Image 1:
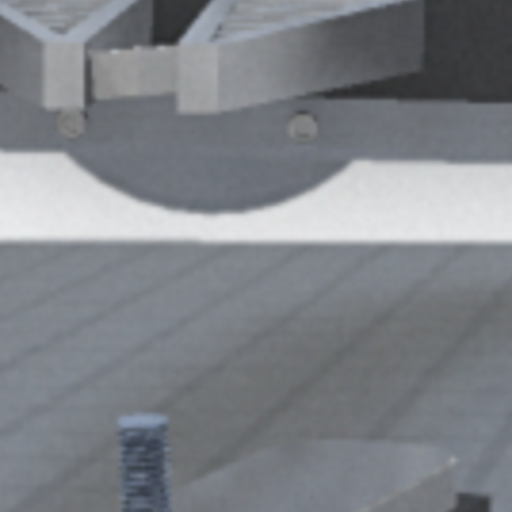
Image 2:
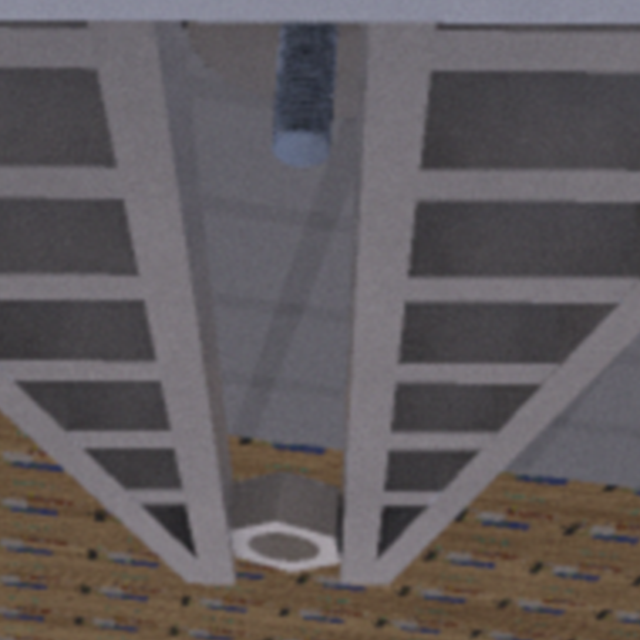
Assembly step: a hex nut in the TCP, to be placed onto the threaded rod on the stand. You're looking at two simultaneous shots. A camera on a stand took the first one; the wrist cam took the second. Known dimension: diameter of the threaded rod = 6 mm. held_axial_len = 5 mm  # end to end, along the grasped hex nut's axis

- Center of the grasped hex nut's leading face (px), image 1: (138, 96)
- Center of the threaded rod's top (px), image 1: (142, 419)
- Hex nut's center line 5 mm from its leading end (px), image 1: (134, 49)
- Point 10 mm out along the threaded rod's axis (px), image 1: (139, 331)
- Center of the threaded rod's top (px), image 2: (301, 150)
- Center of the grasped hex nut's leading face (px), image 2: (290, 496)
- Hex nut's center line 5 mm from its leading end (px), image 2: (284, 546)
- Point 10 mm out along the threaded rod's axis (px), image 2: (295, 238)
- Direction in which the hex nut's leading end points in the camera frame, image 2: [0.11, -0.91, 0.39]
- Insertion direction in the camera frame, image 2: [0.05, -0.93, 0.37]
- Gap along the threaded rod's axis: 36 mm
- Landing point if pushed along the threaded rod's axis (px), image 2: (312, 159)
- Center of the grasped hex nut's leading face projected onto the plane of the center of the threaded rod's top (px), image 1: (151, 421)
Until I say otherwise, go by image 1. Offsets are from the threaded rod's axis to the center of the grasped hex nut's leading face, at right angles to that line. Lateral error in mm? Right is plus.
1 mm
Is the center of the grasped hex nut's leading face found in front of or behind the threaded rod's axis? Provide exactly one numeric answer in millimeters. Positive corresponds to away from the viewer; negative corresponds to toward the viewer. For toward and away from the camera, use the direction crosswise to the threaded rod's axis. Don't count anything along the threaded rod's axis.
-1
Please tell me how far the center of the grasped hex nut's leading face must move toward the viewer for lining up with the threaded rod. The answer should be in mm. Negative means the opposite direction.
-1
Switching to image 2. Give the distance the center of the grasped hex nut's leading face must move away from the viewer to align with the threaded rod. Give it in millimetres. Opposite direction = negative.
-1
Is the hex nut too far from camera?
Yes
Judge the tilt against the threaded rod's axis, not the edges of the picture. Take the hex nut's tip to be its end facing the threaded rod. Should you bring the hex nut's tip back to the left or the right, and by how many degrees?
The left, 3°
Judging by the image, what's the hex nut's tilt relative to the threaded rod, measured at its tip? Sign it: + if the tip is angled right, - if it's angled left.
3°
